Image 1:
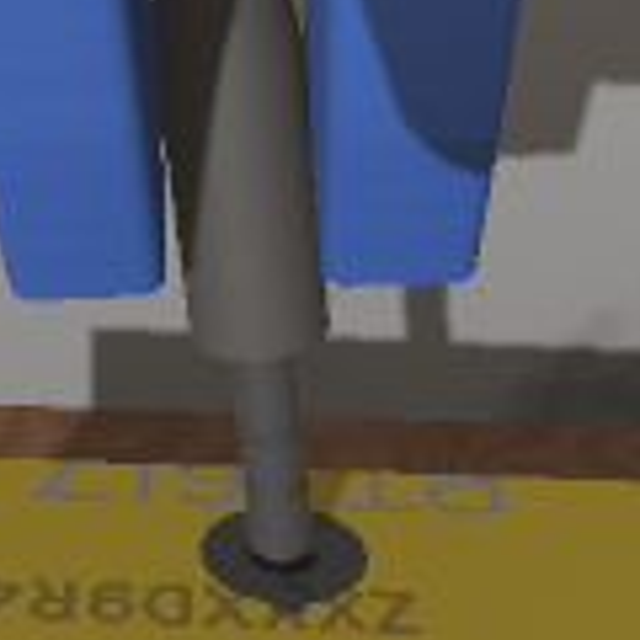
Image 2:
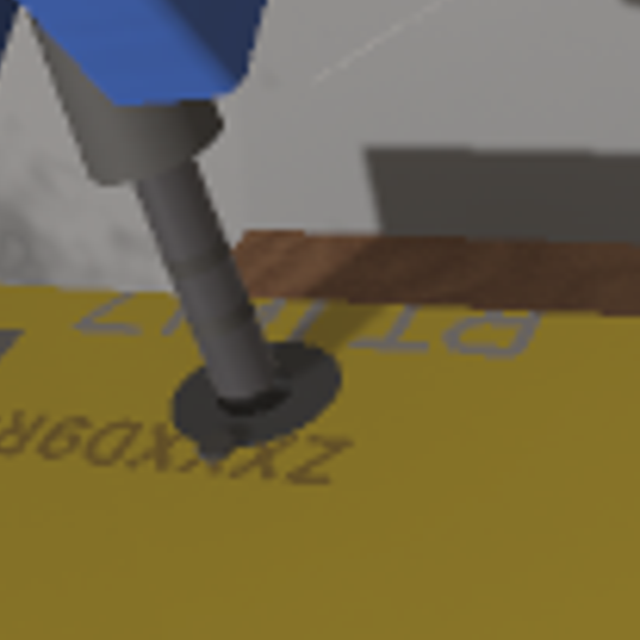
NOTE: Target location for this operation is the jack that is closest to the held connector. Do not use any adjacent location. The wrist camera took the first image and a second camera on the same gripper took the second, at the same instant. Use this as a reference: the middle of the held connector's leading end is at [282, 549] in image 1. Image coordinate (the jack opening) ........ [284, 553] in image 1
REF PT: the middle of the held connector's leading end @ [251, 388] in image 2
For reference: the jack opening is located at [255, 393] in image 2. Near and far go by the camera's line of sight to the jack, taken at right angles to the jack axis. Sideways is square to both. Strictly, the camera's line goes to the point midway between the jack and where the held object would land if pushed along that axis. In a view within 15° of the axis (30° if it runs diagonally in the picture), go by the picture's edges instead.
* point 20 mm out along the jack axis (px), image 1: [311, 229]
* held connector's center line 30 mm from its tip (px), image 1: [225, 31]
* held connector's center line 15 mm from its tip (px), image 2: [149, 131]
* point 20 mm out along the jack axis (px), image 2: [166, 43]
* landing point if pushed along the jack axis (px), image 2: [252, 393]
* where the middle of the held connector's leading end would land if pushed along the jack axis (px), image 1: [282, 554]
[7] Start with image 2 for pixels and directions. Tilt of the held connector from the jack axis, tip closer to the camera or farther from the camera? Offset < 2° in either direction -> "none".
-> closer
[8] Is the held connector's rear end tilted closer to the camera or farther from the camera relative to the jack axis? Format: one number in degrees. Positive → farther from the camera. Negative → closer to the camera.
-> 6.1
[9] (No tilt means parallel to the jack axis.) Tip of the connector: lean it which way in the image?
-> Left
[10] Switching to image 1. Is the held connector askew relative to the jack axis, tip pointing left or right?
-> right
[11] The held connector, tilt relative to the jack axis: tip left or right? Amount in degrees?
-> right, 8.9°
